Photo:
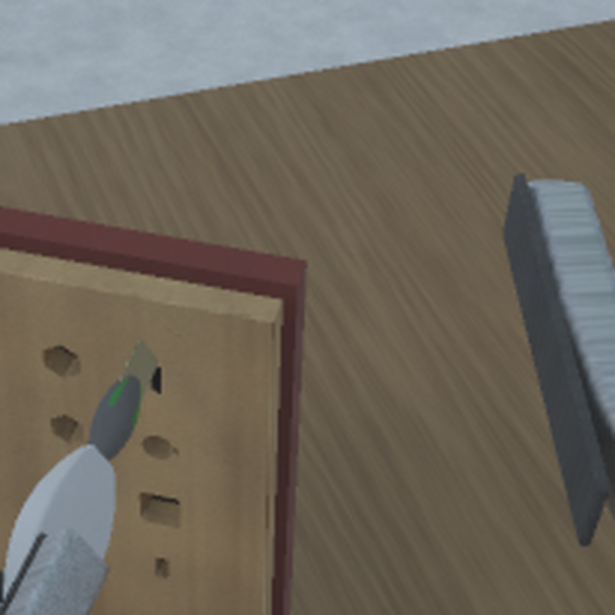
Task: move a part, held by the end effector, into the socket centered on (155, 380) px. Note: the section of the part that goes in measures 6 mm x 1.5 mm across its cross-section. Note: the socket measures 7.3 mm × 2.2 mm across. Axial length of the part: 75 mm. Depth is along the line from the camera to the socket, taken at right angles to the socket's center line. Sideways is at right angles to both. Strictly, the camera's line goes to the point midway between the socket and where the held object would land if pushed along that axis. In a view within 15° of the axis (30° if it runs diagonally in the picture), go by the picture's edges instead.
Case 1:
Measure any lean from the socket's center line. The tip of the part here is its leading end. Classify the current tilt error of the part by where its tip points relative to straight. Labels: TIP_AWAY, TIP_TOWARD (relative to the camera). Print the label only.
TIP_TOWARD

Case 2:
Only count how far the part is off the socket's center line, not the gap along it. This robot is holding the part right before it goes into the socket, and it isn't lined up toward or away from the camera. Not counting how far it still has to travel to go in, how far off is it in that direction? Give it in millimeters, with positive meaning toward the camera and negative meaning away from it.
+11.0 mm

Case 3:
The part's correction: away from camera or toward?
Away from the camera.

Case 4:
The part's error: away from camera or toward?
Toward the camera.

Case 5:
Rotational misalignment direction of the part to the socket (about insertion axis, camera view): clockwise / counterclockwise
counterclockwise

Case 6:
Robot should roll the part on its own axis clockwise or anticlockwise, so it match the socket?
clockwise

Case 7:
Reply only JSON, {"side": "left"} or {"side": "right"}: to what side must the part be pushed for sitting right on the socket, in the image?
{"side": "right"}

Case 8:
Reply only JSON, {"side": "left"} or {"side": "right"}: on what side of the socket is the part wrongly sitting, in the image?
{"side": "left"}

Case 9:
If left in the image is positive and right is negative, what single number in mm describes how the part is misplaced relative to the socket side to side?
+3.8 mm
